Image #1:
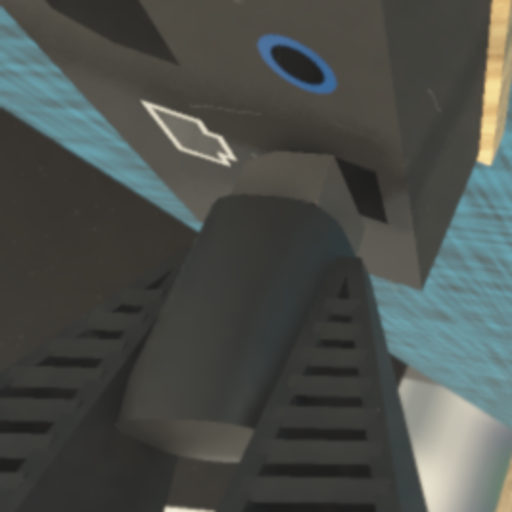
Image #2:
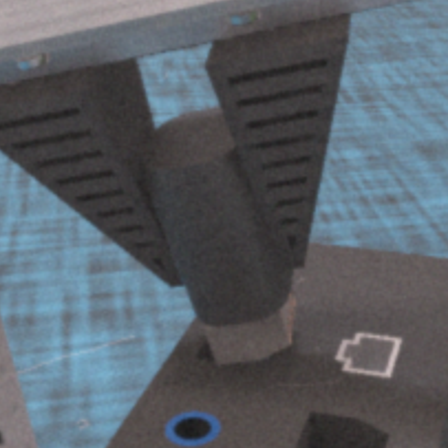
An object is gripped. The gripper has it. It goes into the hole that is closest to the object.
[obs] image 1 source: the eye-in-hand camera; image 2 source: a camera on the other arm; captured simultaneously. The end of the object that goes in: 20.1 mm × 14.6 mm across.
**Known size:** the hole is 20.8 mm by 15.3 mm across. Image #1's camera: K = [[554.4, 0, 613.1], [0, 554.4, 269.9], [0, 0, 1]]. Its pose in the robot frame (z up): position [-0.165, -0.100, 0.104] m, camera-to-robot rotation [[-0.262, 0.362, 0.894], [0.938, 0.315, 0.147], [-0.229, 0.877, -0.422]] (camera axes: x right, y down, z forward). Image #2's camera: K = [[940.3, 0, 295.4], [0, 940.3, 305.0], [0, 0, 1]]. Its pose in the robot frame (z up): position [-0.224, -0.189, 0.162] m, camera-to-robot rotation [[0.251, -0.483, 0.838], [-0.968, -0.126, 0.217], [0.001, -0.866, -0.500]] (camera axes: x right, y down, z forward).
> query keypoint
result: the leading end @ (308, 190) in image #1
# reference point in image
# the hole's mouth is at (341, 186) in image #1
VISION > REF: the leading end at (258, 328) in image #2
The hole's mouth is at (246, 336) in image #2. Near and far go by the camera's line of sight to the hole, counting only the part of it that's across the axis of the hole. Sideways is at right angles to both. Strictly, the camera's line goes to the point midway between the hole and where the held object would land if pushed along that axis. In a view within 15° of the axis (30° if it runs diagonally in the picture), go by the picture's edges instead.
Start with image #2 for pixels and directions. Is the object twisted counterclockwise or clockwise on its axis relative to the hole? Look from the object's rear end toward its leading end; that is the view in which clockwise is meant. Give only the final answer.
counterclockwise

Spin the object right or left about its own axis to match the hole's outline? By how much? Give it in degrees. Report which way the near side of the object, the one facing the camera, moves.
left, 9°

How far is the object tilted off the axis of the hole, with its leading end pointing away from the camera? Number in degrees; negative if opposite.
6

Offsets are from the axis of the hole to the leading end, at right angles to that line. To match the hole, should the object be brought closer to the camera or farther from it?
Farther

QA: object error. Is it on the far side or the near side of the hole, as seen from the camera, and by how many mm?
Near side, 3.6 mm

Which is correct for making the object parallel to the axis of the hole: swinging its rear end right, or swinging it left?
right
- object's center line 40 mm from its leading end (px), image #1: (226, 413)
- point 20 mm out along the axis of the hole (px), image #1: (289, 282)
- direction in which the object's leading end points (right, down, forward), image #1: [-0.01, -0.85, 0.53]
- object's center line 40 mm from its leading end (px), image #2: (201, 157)
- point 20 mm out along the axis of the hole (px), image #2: (243, 250)
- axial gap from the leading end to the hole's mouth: 4.1 mm
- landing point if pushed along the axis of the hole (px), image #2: (259, 345)
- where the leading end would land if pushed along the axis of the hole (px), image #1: (318, 172)

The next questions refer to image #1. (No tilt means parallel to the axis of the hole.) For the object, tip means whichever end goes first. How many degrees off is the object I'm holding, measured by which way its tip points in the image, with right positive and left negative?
-7°

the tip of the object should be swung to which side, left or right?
right

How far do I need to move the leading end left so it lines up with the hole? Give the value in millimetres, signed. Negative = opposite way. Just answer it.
-4.3

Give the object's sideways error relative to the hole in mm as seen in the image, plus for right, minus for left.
-4.3 mm
